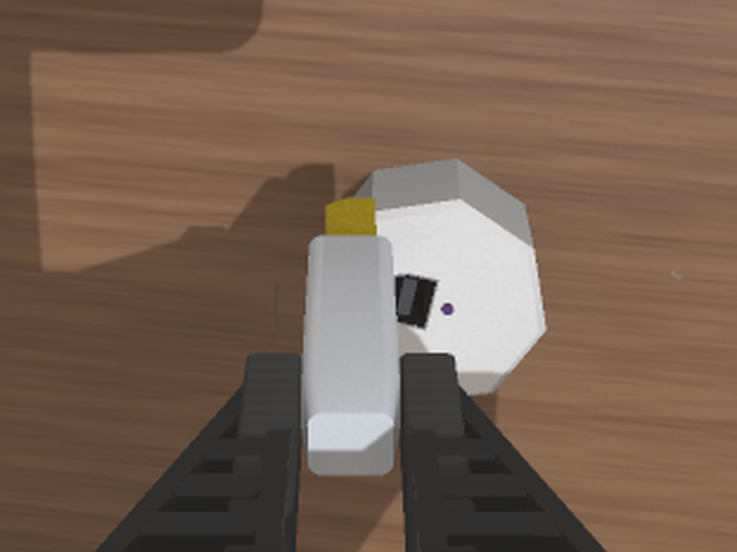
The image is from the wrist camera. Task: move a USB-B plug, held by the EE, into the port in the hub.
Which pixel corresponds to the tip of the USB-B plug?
[350, 220]
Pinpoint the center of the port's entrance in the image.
[406, 299]
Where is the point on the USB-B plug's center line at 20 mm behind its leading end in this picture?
[350, 297]
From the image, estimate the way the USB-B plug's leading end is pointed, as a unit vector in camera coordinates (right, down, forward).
[0.00, -0.35, 0.94]
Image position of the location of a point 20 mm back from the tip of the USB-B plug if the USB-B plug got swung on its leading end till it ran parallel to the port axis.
[342, 284]
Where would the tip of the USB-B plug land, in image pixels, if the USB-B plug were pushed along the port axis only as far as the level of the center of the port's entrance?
[353, 194]
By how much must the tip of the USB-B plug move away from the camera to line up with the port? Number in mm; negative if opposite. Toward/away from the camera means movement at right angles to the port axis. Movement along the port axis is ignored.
17.6
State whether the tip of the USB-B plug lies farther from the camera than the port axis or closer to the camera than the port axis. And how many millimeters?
17.6 mm closer
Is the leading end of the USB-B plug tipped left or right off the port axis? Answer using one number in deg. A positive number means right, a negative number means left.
-3
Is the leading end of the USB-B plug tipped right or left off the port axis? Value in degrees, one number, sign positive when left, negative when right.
3
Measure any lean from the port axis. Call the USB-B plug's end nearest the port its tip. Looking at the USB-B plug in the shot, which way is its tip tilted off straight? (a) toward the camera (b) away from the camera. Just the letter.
a
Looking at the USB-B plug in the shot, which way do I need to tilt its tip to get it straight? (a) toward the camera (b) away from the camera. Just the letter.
b
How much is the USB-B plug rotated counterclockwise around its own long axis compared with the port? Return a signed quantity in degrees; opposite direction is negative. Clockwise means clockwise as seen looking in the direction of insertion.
12
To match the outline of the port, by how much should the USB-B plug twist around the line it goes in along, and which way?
Clockwise, 12°.
